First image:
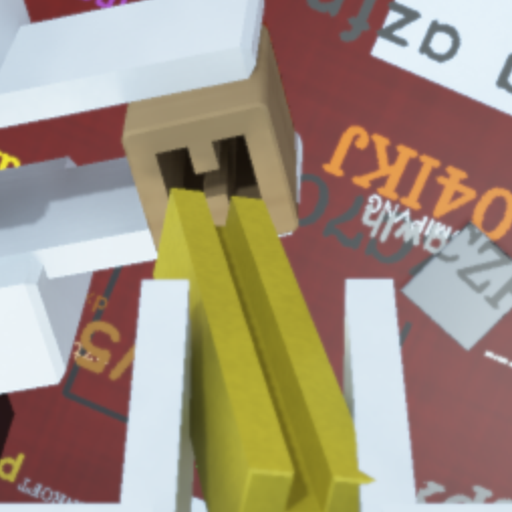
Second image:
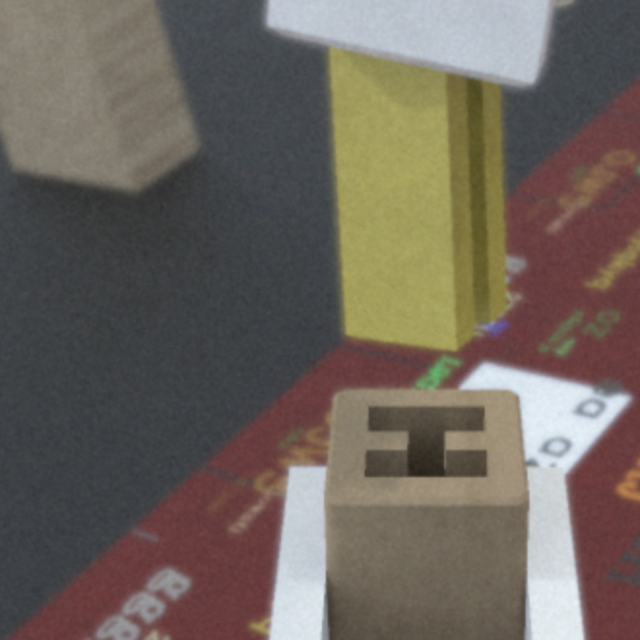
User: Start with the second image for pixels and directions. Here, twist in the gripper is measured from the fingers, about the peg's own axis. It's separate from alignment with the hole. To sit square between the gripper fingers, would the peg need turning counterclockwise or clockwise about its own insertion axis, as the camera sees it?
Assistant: Counterclockwise
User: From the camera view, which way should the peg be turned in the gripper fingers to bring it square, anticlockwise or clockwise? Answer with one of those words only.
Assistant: anticlockwise
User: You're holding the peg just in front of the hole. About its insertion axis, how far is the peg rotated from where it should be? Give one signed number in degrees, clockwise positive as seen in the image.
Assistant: +26°
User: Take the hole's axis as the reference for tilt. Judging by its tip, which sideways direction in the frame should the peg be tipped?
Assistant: Left
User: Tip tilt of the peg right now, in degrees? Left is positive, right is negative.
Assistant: -2°
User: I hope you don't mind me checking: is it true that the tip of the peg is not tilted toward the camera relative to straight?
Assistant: No
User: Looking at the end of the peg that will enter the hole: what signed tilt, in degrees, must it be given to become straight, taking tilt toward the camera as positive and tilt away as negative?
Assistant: -10°
